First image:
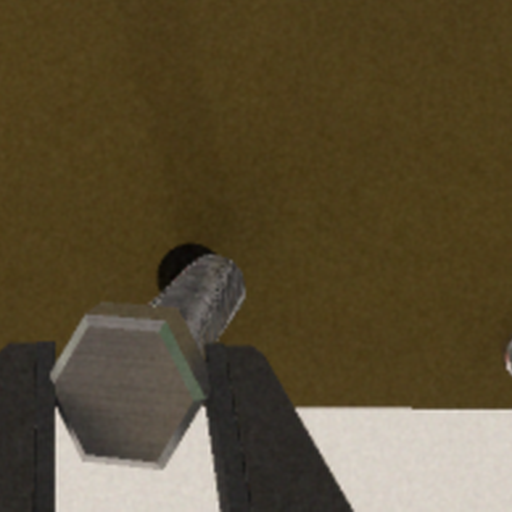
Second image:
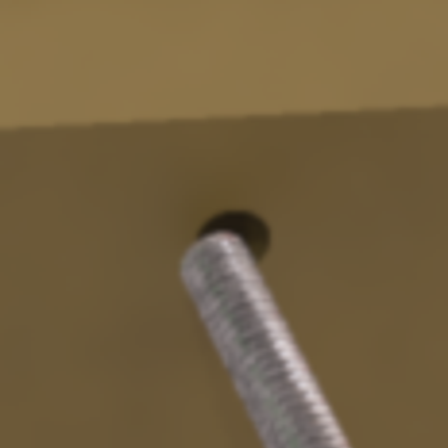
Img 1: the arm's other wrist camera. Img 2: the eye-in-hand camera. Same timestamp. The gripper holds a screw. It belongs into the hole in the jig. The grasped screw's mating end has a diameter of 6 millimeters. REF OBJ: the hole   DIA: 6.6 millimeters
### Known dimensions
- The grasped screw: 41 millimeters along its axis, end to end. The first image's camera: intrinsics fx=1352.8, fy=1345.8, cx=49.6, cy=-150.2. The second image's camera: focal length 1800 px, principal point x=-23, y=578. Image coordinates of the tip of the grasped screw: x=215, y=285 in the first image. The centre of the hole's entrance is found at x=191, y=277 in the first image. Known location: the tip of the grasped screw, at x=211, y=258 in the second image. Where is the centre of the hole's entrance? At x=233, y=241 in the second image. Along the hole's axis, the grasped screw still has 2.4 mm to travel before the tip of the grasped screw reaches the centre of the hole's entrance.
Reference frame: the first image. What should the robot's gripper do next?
Tilt the screw's back end 12° right and 13° farther from the camera, pivoting on its tip. Shift the screw 2 mm left and 1 mm closer to the camera. Then guide it straight in.
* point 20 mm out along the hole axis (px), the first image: x=216, y=356
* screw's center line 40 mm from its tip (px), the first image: x=126, y=387
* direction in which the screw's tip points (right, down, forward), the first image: [0.26, 0.14, 0.95]
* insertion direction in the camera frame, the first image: [0.00, -0.01, 1.00]
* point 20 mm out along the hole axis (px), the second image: x=254, y=385
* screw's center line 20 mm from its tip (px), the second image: x=294, y=421
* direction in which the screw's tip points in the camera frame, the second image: [-0.26, -0.77, 0.58]
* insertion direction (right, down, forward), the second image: [0.01, -0.71, 0.70]
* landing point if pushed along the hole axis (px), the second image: x=209, y=242
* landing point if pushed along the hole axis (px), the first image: x=212, y=277
